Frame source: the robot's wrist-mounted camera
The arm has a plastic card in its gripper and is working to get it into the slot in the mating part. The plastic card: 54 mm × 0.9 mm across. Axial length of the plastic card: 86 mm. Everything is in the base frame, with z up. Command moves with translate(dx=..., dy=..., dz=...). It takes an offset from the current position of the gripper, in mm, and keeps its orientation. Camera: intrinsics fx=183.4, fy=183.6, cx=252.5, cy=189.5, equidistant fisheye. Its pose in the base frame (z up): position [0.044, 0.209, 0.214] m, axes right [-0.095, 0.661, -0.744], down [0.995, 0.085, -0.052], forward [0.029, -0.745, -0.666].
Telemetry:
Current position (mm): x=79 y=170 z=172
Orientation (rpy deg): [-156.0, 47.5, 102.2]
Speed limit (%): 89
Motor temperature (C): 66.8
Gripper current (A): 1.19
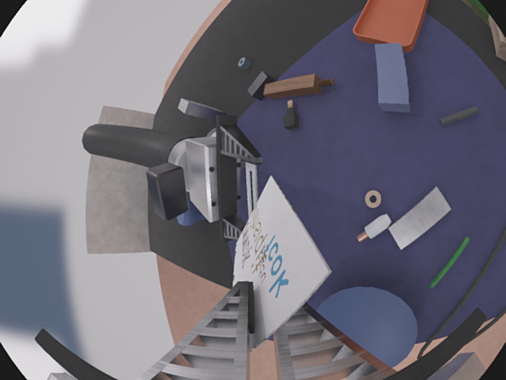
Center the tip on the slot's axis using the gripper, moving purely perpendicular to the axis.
translate(dx=0, dy=0, dz=0)
